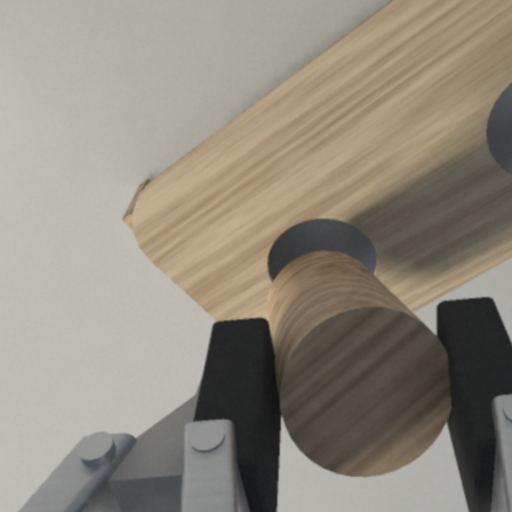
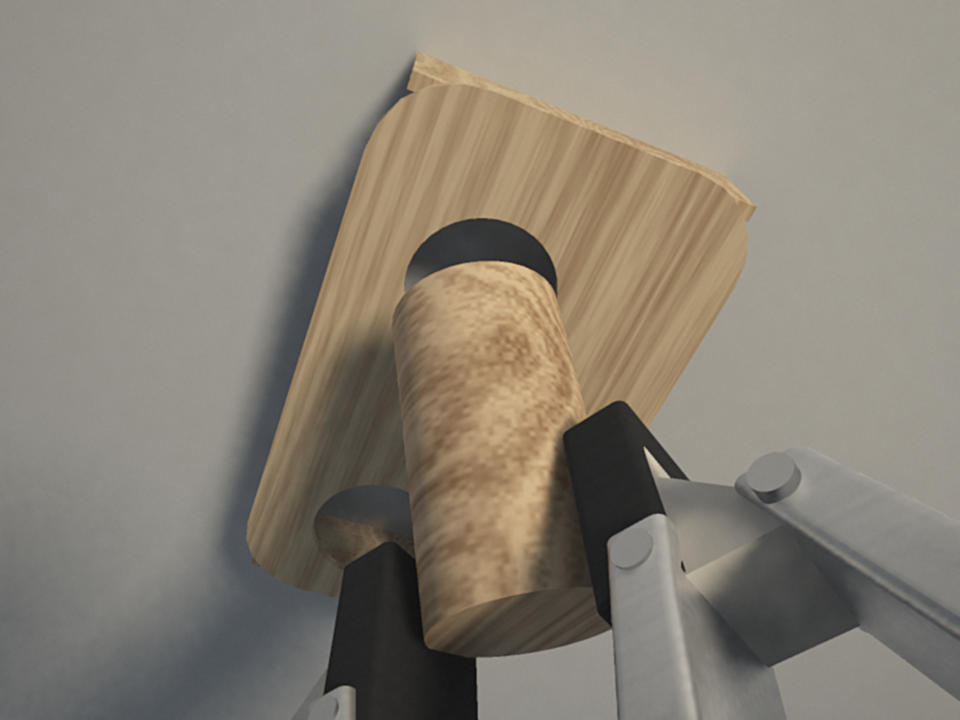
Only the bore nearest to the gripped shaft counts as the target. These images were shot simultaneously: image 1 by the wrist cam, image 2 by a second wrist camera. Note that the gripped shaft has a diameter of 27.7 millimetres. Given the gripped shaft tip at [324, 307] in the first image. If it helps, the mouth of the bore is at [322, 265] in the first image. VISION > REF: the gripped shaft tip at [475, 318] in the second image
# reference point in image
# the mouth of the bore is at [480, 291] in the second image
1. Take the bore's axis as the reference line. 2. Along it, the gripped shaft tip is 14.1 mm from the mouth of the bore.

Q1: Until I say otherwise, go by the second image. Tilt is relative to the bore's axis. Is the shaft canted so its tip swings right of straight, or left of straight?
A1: Left

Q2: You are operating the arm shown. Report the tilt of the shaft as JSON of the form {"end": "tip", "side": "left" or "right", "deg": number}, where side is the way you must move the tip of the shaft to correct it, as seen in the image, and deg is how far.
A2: {"end": "tip", "side": "right", "deg": 6}

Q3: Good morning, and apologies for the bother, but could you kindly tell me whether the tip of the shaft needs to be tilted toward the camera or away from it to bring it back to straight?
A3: Away

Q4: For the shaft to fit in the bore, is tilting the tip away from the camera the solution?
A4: Yes

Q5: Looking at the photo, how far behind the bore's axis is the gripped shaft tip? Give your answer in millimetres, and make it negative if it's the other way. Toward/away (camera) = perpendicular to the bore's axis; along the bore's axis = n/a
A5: -1.9
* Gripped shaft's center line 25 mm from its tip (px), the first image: [341, 340]
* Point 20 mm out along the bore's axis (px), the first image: [324, 316]
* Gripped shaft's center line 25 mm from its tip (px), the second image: [499, 449]
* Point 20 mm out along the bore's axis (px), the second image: [484, 345]
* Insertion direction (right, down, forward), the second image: [-0.02, -0.51, 0.86]
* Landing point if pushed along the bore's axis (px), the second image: [473, 282]
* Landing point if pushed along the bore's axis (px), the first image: [323, 272]
